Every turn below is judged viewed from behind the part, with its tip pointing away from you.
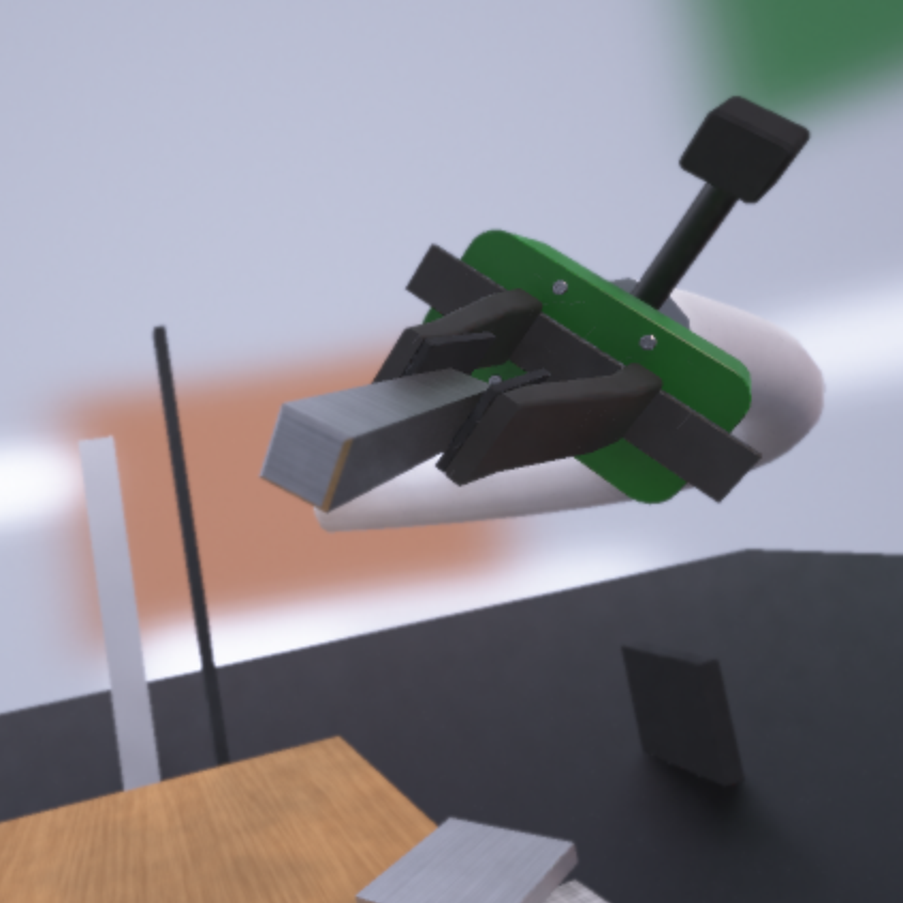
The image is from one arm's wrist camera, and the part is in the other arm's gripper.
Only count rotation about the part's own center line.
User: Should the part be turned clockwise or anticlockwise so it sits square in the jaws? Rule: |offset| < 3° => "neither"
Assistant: Anticlockwise
